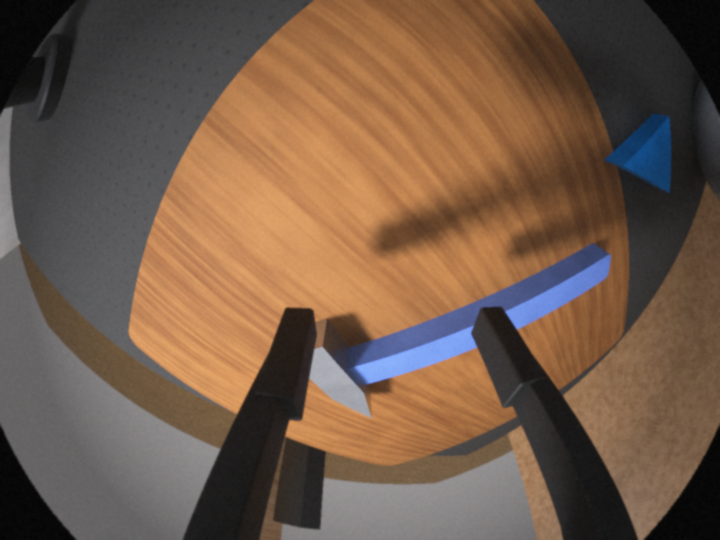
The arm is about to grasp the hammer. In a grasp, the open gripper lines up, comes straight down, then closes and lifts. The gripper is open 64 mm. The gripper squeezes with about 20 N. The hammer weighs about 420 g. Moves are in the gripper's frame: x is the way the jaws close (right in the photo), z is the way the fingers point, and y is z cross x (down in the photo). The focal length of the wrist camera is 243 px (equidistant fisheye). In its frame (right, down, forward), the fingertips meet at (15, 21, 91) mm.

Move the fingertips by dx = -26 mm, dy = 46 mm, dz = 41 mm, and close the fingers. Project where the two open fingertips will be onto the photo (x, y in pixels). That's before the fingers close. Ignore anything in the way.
(292, 331) and (392, 333)

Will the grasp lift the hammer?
No

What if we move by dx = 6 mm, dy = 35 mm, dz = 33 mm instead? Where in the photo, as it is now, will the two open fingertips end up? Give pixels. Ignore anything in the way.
(340, 329) and (447, 328)

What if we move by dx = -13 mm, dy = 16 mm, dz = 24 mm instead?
(300, 313) and (427, 314)

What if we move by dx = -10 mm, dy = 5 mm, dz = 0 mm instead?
(293, 331) and (450, 331)

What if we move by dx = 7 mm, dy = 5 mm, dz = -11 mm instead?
(332, 355) and (494, 348)

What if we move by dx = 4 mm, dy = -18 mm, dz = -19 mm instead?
(313, 322) and (519, 317)

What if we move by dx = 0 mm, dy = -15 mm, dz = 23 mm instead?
(320, 259) and (464, 262)
